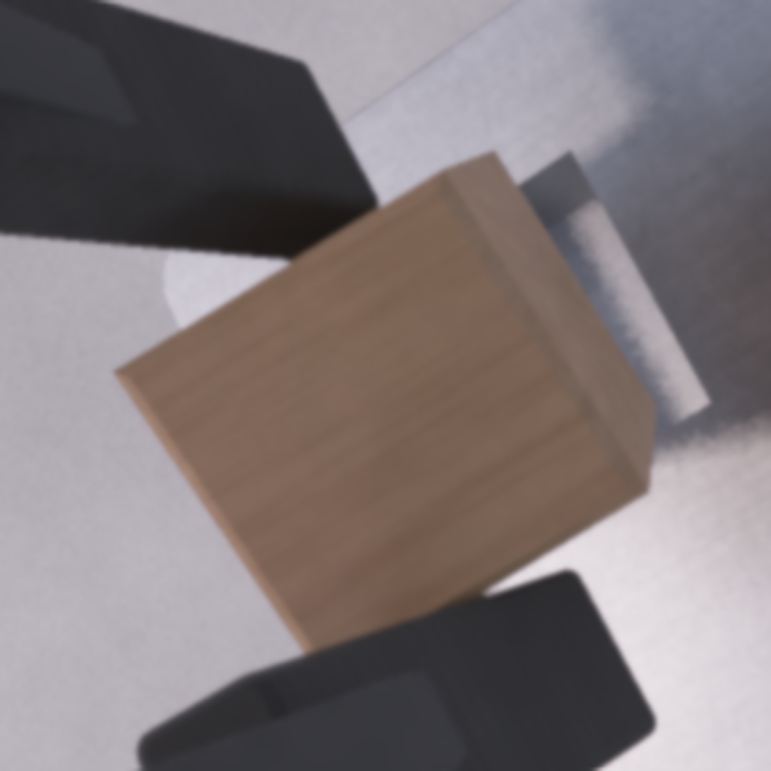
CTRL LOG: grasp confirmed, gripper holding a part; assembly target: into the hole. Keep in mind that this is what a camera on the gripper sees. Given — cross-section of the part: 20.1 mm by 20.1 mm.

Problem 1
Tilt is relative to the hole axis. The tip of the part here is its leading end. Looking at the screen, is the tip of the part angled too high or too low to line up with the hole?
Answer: Too high
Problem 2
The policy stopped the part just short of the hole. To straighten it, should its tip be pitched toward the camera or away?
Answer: Its tip should be pitched toward the camera.
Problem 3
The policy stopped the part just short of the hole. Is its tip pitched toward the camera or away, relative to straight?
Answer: Its tip is pitched away from the camera.
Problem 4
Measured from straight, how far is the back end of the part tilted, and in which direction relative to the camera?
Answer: 21°, toward the camera
